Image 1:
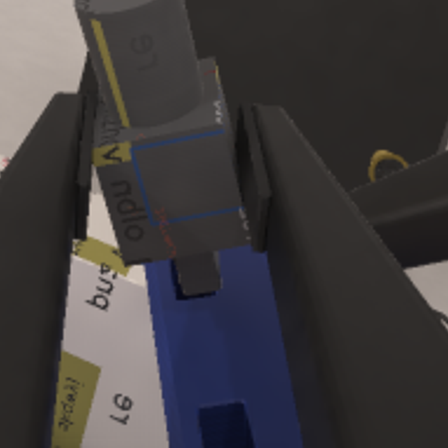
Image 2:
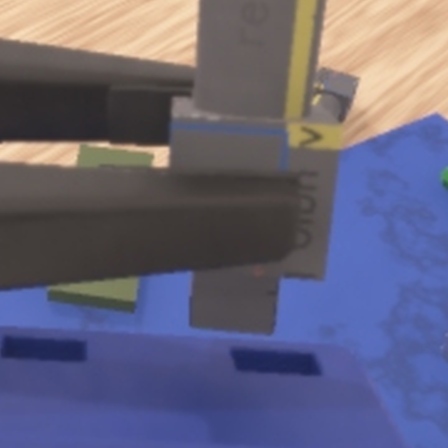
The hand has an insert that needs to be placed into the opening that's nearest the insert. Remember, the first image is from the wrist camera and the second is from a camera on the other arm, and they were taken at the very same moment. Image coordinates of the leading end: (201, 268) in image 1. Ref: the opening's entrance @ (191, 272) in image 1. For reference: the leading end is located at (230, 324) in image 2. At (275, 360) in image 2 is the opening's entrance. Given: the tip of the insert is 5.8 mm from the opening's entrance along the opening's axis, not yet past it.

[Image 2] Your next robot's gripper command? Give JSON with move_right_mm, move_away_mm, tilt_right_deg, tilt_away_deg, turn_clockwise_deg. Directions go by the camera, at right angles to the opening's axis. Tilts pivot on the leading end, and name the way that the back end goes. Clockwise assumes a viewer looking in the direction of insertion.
{"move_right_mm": 6.5, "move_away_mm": 2.8, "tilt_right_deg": 2, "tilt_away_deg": -7, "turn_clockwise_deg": -7}
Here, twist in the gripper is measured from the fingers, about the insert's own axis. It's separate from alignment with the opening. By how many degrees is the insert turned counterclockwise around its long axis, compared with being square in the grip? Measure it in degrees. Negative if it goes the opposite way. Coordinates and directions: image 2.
-1.7
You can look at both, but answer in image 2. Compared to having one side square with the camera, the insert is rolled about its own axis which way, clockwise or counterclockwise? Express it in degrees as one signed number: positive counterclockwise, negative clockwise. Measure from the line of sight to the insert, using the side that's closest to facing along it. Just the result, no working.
4.5
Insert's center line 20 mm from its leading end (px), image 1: (170, 153)
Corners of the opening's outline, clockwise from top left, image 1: (167, 252), (204, 246), (216, 293), (176, 299)
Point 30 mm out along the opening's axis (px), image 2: (306, 151)
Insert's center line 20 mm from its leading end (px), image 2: (244, 178)
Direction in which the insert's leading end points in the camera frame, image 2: [-0.04, 0.97, 0.24]
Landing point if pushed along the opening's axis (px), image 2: (225, 362)
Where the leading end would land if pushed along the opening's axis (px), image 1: (205, 300)
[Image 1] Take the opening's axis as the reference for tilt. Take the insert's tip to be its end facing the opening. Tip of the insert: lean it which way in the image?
Left
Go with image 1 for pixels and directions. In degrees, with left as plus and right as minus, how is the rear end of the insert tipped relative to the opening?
+6.9°
